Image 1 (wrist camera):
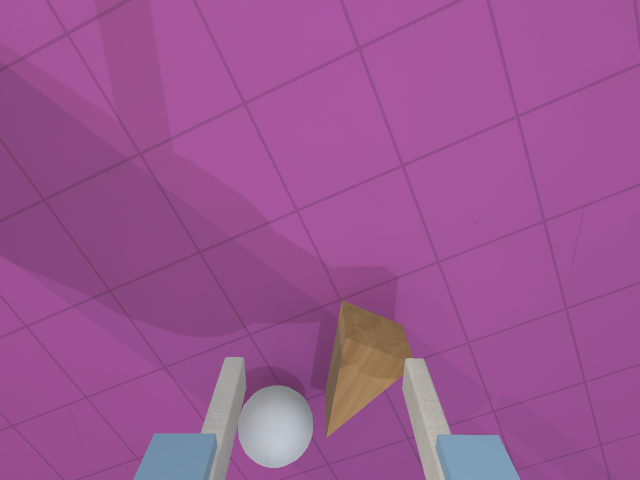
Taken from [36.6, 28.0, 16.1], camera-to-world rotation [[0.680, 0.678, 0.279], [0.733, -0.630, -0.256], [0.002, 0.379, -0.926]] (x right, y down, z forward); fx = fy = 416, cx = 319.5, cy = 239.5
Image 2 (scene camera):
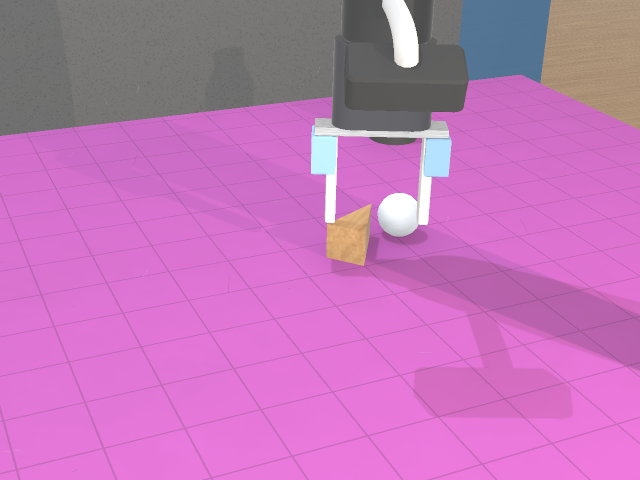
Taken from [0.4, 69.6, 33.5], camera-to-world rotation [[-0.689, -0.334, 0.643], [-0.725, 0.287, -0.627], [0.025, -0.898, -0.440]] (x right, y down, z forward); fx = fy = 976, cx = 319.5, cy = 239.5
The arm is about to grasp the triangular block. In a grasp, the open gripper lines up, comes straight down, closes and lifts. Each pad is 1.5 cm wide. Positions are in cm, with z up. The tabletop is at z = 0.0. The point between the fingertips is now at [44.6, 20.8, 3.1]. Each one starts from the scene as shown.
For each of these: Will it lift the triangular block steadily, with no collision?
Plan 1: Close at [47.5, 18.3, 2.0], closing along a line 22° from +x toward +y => No
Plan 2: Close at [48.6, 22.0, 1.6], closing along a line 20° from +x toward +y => No
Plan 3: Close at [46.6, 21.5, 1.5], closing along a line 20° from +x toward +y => Yes
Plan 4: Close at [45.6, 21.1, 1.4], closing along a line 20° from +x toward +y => Yes
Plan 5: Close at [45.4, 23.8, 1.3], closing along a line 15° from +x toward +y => No
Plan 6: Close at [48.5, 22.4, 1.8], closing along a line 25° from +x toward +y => No
